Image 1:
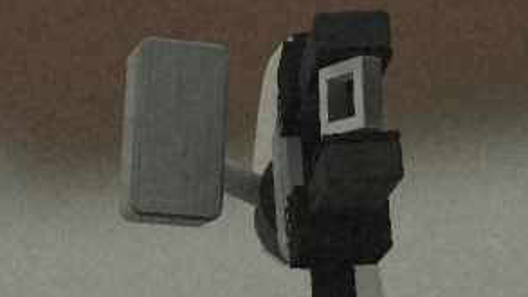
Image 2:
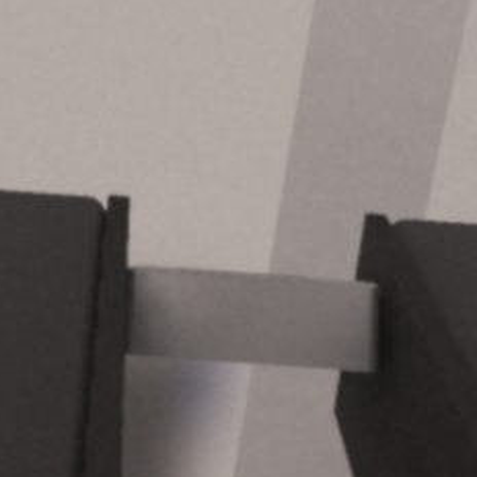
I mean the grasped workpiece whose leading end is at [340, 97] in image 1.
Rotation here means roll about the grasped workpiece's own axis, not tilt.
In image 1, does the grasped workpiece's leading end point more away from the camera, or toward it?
Toward
